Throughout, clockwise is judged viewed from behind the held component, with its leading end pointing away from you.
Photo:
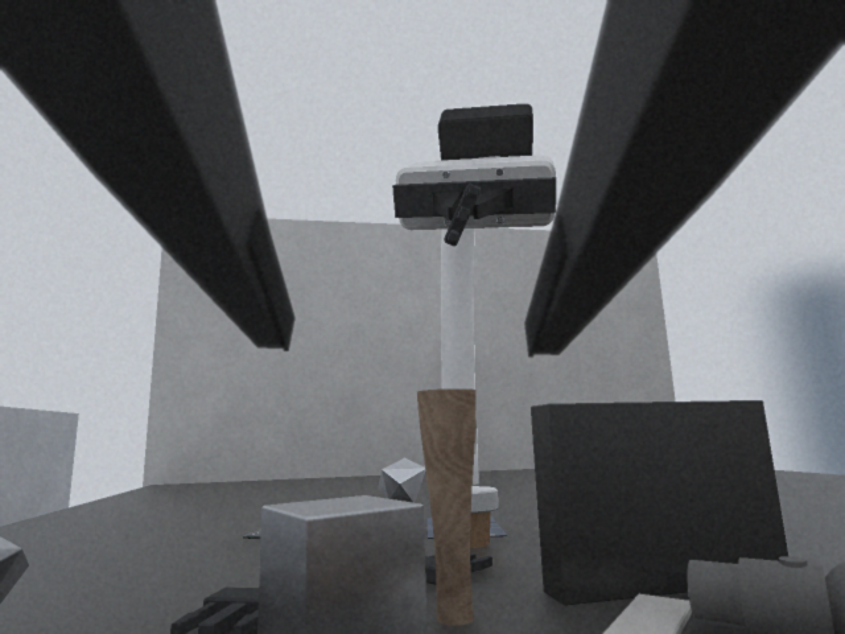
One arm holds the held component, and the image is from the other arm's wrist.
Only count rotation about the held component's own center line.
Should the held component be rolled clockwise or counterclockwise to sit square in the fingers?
clockwise
